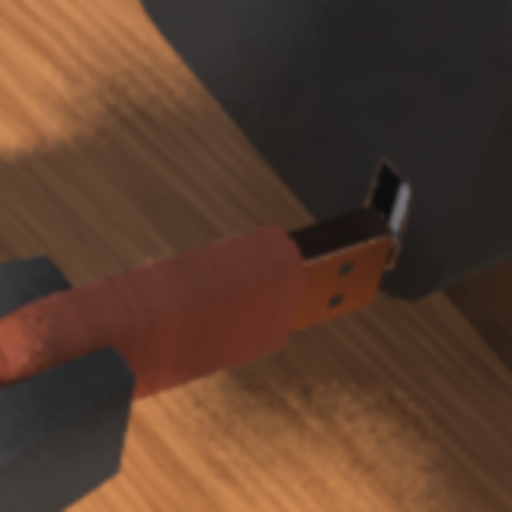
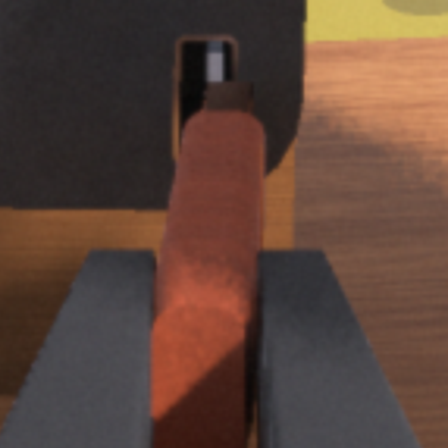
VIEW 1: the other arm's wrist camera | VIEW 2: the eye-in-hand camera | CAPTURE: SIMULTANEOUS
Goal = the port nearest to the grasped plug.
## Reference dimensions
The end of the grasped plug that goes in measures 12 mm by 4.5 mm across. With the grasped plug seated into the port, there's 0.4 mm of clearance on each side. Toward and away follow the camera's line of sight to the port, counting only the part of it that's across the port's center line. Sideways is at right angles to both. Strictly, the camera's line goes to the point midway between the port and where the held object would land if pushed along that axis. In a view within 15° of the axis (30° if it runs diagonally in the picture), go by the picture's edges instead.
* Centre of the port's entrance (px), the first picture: (386, 213)
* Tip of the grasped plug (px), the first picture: (373, 254)
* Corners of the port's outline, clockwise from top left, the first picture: (383, 158), (413, 192), (389, 268), (360, 233)
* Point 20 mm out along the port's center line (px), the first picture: (234, 279)
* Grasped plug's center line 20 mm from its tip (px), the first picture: (215, 308)
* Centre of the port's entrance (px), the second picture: (205, 101)
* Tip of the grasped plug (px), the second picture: (230, 139)
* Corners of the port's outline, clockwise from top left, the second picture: (179, 40), (233, 40), (231, 161), (178, 160)
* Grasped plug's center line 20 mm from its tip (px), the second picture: (219, 230)
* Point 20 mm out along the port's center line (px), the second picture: (205, 194)
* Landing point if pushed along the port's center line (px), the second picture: (230, 126)
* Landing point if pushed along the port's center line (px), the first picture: (394, 245)
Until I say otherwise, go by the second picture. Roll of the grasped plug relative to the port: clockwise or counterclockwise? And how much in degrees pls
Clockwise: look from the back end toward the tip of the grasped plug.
1 degree counterclockwise
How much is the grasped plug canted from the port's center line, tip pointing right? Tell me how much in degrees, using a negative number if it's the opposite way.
4
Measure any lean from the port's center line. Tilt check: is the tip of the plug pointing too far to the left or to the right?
right
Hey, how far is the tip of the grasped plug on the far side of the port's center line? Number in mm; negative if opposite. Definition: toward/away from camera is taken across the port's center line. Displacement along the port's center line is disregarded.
2.7
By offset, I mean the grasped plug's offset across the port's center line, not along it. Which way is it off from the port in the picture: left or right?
Right
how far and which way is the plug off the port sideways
2.3 mm right
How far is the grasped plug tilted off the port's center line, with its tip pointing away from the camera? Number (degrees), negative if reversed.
2
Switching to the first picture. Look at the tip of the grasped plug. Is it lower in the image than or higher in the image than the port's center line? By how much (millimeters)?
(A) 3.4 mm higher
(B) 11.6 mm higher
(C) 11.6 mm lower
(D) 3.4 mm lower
D
